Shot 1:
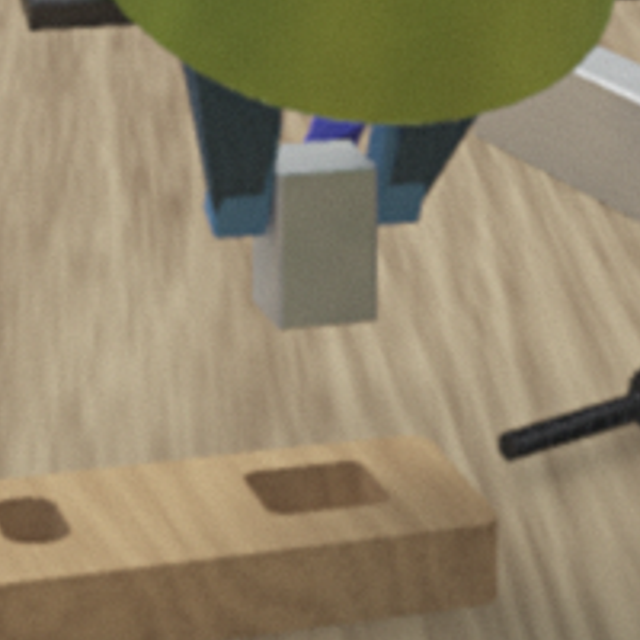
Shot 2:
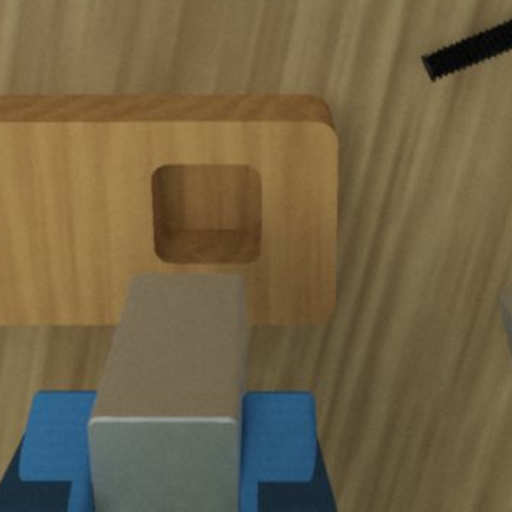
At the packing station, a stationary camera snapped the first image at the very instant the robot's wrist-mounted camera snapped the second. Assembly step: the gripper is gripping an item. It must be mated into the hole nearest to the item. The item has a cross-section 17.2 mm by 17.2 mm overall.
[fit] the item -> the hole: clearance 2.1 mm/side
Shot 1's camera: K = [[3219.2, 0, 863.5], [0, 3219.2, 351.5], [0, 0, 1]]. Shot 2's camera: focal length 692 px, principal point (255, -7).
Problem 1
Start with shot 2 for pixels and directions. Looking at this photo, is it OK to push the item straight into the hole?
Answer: Yes. It's lined up and straight, so slide it straight in.
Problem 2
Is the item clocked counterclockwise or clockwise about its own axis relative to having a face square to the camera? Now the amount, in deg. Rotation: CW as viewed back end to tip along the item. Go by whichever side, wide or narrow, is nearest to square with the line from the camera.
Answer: Counterclockwise, 9°
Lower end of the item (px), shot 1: (314, 310)
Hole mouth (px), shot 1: (316, 487)
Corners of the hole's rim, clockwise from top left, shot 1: (238, 472), (359, 458), (395, 502), (271, 517)
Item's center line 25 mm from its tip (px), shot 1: (314, 167)
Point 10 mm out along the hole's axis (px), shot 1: (315, 432)
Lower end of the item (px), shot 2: (190, 322)
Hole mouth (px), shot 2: (207, 214)
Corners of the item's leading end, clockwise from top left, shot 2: (131, 272), (245, 272), (247, 371), (136, 370)
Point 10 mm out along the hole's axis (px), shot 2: (202, 243)
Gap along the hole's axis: 31.7 mm
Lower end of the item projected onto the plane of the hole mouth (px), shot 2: (207, 213)
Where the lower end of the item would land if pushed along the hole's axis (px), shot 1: (315, 486)
